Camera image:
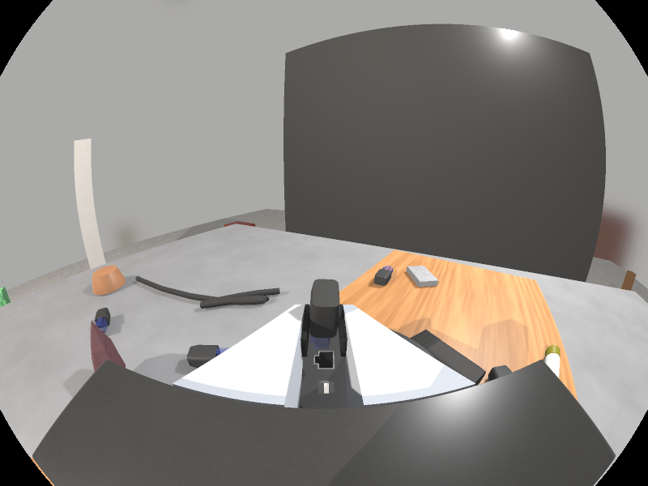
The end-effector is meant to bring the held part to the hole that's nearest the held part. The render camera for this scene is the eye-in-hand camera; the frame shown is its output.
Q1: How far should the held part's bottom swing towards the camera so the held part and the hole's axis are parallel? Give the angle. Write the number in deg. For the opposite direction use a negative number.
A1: +20

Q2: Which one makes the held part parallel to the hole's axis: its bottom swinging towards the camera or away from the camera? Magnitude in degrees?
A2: towards, 20°

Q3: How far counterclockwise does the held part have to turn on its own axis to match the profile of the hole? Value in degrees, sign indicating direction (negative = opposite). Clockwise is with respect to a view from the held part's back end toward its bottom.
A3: 0

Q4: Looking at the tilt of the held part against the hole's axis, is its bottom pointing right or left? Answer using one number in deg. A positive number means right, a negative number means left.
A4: -3

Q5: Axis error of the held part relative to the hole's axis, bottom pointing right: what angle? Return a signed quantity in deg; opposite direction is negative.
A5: -3

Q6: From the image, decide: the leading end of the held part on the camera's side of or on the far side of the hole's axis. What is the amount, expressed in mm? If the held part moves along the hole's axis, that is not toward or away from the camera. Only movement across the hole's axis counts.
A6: far side, 1 mm
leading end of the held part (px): (321, 338)
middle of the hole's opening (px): (326, 359)
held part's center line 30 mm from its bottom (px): (325, 302)
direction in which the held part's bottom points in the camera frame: [-0.05, 0.79, 0.61]
